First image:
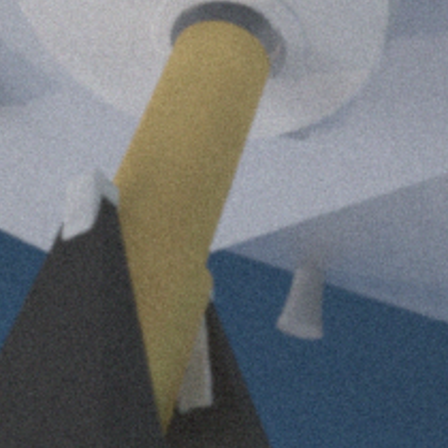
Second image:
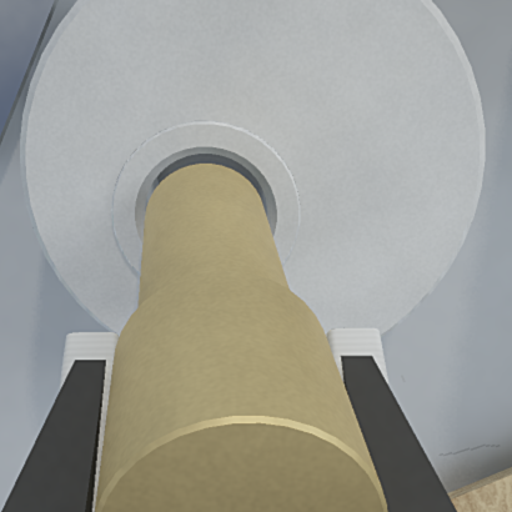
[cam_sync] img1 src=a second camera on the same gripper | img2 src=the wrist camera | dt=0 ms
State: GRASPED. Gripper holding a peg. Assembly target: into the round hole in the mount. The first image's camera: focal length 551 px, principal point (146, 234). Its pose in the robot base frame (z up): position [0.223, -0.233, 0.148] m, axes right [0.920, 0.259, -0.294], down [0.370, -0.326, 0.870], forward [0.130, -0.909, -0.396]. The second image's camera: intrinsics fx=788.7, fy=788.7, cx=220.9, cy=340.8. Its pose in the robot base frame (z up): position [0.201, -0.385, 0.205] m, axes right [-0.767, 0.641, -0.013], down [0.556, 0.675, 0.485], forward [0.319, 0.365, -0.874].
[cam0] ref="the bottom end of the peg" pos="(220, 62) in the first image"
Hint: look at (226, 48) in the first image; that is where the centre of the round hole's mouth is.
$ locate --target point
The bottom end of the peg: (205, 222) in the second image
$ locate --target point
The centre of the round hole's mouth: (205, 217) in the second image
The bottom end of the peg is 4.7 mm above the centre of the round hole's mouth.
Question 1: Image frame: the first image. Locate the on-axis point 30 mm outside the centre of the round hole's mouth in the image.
(197, 140)
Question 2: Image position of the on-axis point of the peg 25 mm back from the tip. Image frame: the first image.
(192, 135)
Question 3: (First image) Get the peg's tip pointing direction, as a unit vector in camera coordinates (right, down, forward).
[0.33, -0.83, 0.44]
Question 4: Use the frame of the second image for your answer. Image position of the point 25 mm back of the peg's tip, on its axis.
(210, 270)
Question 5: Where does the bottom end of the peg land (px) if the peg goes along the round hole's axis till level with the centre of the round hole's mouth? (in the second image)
(205, 215)
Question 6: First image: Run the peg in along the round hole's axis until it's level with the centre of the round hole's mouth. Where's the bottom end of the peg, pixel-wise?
(225, 48)
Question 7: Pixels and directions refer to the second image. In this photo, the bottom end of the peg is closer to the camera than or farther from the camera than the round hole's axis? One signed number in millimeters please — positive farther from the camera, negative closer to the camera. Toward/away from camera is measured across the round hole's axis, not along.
0
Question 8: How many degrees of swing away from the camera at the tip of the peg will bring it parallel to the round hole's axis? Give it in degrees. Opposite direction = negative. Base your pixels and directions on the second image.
-1
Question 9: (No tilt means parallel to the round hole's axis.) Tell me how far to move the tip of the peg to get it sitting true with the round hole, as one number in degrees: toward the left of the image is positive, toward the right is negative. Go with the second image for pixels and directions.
-4°
